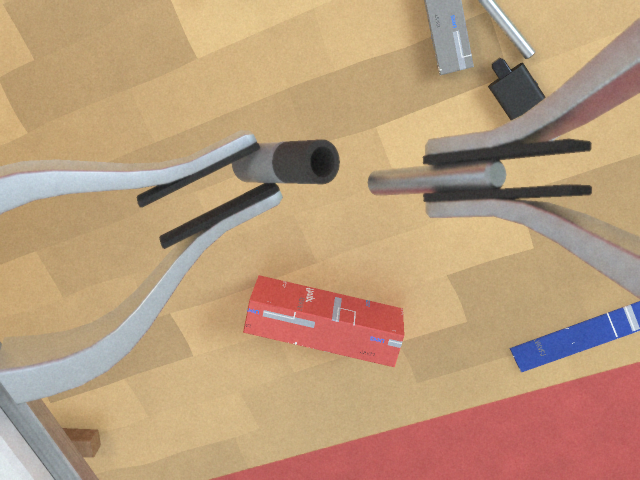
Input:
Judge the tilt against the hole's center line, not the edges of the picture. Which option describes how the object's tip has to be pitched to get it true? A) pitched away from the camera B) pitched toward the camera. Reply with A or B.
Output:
B

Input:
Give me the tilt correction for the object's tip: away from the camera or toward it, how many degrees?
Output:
Toward the camera, 3.8°

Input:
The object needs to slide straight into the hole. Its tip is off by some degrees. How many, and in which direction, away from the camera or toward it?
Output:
3.8 degrees, away from the camera.

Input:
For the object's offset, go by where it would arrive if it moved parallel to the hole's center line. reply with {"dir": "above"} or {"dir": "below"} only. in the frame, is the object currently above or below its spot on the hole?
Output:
{"dir": "below"}

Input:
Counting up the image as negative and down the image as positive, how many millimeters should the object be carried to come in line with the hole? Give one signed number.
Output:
-5 mm

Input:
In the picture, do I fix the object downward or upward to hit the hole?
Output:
Fix it upward in the picture.

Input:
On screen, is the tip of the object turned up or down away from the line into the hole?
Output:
down

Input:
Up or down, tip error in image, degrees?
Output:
Down 3.4°

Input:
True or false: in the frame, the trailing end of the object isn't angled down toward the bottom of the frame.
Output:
True

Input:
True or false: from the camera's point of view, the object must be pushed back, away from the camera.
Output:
False
